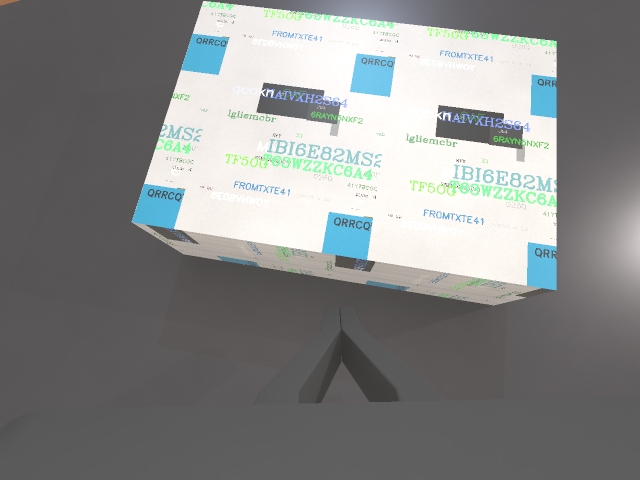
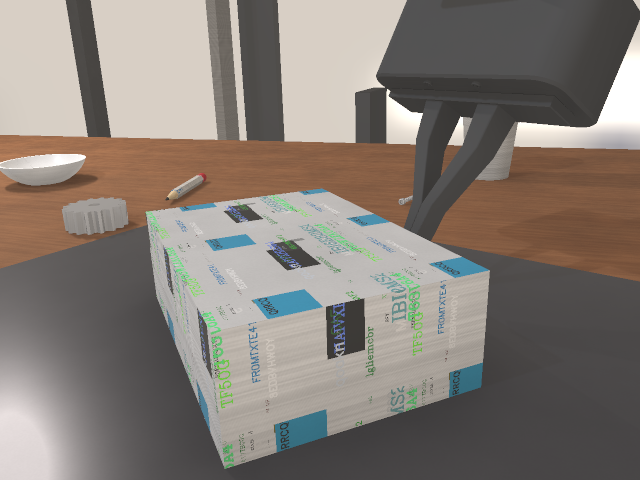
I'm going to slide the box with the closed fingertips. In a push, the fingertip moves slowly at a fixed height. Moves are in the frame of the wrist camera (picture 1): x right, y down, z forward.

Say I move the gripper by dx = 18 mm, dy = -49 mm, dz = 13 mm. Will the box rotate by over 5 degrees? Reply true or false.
true

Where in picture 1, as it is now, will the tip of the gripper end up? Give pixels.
(379, 202)

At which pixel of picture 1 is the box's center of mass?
(352, 157)
